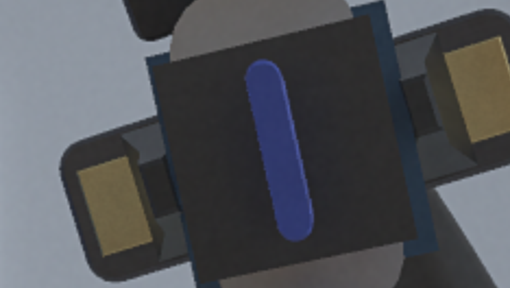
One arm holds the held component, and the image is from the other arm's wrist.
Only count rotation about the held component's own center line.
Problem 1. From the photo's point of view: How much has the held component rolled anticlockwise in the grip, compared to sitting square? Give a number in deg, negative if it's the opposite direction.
-5
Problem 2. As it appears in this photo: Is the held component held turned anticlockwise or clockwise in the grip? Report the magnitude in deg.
5 degrees clockwise
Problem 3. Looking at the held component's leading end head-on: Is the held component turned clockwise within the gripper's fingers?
Yes
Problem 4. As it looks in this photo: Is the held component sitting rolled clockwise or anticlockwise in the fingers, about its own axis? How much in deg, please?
5 degrees clockwise
